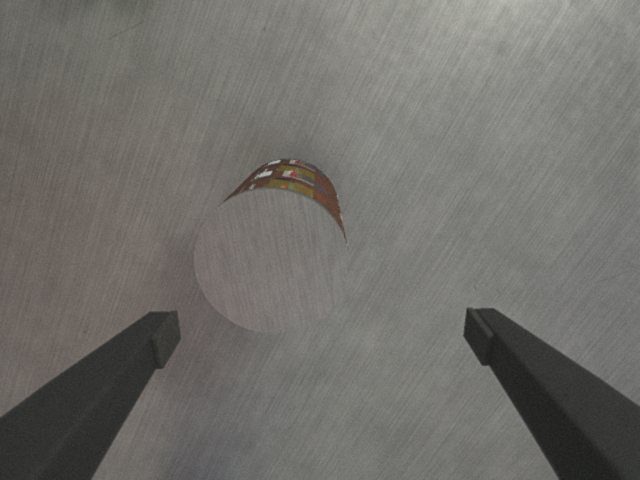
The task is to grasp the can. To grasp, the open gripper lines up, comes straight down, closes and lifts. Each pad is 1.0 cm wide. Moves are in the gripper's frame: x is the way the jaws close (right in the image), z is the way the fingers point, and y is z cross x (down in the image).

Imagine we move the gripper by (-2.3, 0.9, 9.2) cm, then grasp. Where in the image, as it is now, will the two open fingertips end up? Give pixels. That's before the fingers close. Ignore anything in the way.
(196, 248) and (357, 246)

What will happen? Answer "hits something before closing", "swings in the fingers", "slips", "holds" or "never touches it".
holds

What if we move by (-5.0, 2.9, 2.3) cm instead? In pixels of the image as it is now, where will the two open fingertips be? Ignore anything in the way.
(79, 361) and (303, 358)

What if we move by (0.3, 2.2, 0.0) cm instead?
(199, 386) and (466, 383)

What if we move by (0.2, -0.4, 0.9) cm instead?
(195, 297) and (463, 295)

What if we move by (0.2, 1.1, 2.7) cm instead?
(214, 312) and (442, 310)

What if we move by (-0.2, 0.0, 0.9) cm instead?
(182, 309) and (447, 306)

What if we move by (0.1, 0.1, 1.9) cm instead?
(203, 297) and (448, 294)
